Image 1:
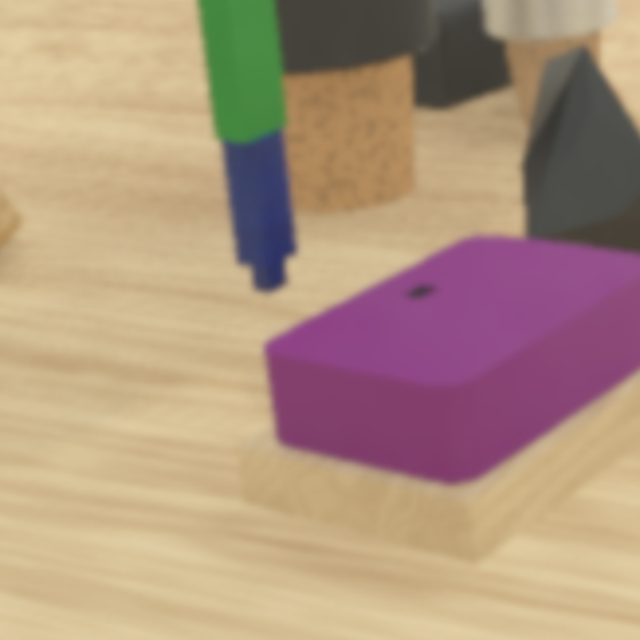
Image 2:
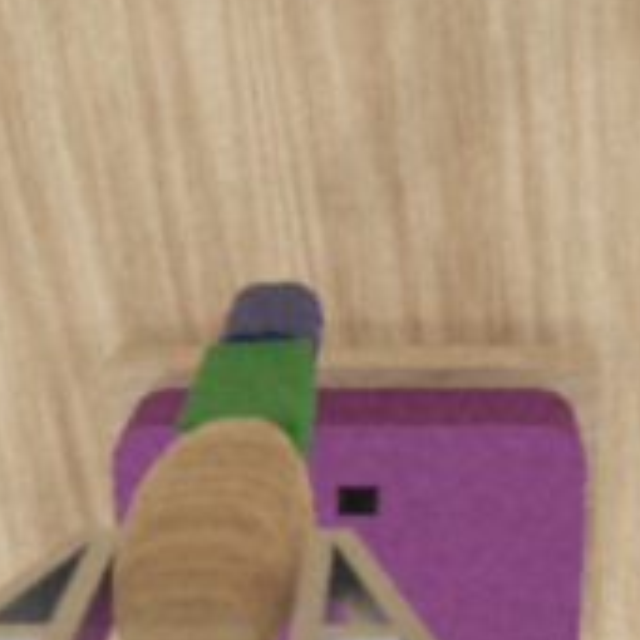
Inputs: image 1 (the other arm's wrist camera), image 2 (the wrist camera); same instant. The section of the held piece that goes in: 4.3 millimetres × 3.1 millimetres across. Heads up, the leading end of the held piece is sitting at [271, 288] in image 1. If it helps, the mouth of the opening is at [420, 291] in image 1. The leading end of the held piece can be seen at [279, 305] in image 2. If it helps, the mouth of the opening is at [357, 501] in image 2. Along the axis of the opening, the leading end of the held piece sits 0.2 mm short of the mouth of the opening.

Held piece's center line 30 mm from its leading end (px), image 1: [245, 83]
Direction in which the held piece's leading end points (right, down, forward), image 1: [0.08, 0.94, 0.33]
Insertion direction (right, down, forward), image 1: [0.09, 0.94, 0.34]
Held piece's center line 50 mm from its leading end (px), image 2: [234, 477]
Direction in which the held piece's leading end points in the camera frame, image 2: [-0.01, -0.42, 0.91]
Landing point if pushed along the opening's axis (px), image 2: [280, 305]
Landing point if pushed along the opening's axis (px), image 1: [271, 289]
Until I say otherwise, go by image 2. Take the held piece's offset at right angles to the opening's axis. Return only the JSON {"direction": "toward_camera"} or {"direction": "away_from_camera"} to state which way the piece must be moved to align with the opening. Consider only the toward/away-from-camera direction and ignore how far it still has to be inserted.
{"direction": "away_from_camera"}
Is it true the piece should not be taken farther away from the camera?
No
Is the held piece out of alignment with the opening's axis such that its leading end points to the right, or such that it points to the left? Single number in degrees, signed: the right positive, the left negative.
-1
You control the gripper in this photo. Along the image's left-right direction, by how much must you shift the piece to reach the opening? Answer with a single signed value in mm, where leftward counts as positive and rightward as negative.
-12 mm
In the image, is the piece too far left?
Yes
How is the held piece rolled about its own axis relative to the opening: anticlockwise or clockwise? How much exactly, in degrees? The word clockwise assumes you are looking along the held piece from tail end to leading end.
Anticlockwise, 3°
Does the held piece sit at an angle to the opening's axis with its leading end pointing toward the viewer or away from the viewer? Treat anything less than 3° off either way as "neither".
neither
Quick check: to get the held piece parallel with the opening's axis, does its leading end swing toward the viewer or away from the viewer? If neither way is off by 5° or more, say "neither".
neither
